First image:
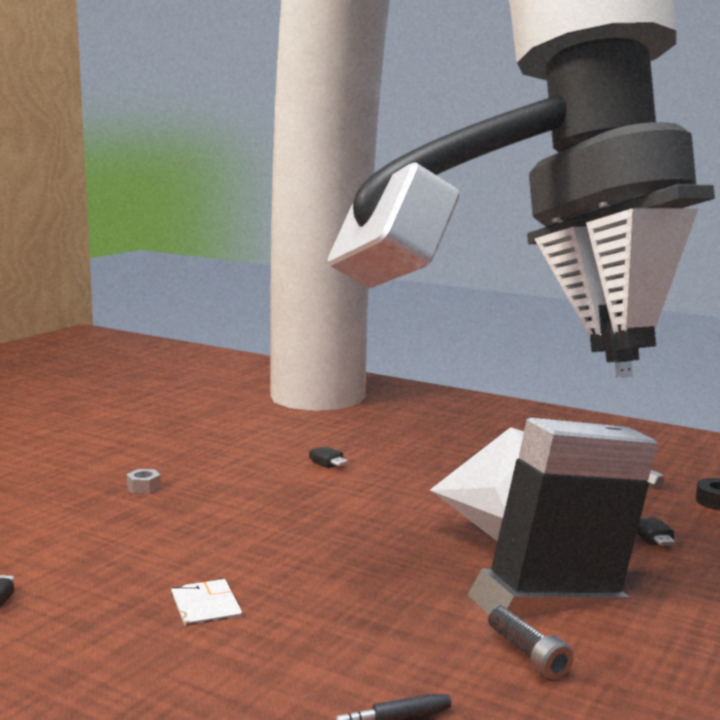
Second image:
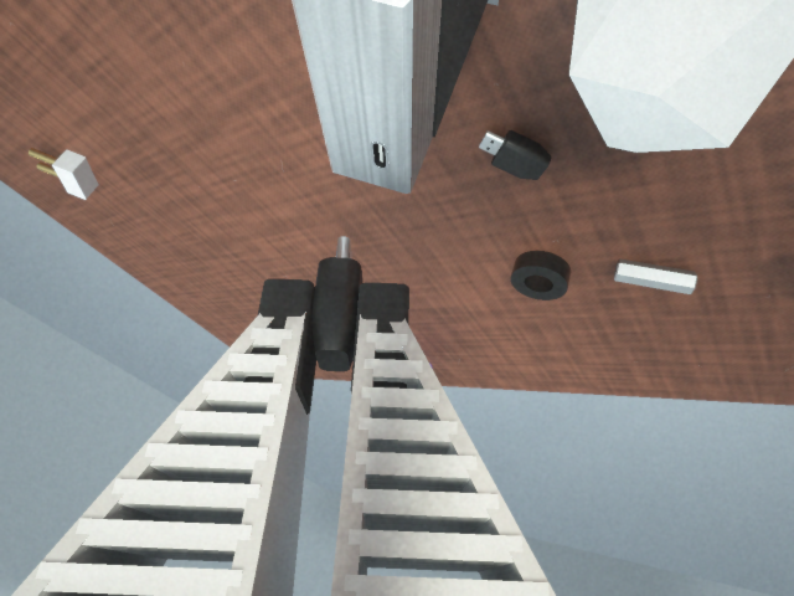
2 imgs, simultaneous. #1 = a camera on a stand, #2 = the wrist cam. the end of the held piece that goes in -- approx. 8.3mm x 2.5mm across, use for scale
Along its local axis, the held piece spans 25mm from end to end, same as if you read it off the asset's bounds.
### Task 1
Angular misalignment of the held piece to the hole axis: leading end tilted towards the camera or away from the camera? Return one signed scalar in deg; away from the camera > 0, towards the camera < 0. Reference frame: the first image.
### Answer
-7

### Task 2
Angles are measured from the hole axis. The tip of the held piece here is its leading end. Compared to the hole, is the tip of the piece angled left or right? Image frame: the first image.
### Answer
Right.

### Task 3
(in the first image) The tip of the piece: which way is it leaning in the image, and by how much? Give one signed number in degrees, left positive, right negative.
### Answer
-18°

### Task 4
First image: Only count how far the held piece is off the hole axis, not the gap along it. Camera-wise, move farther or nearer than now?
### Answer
Nearer

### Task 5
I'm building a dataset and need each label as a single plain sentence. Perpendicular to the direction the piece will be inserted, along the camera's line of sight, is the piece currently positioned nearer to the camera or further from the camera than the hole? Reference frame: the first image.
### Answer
It is positioned further from the camera.

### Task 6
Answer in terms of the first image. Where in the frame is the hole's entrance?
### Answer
(613, 428)

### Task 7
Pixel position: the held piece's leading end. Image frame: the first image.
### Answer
(624, 377)

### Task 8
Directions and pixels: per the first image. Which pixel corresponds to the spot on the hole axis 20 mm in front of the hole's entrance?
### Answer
(624, 385)

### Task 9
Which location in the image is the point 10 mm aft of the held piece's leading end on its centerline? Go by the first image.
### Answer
(622, 354)

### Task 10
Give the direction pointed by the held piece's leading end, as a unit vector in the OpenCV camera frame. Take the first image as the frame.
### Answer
[0.08, 1.00, -0.03]

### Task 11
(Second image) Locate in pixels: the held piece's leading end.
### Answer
(345, 247)

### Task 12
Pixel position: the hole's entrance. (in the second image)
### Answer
(379, 155)

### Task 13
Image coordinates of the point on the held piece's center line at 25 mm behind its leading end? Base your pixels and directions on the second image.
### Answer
(333, 361)

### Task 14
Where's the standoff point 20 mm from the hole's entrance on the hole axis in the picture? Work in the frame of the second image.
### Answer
(346, 232)

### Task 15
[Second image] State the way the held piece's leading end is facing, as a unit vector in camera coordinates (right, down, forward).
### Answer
[0.04, -0.86, 0.51]

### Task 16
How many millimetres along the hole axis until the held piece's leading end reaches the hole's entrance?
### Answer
23.2 mm

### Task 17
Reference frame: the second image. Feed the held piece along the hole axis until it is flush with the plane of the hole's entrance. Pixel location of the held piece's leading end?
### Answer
(383, 156)

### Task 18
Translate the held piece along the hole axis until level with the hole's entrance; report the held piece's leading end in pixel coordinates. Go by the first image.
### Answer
(612, 428)

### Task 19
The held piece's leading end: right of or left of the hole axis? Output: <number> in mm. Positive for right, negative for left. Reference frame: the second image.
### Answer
0.9
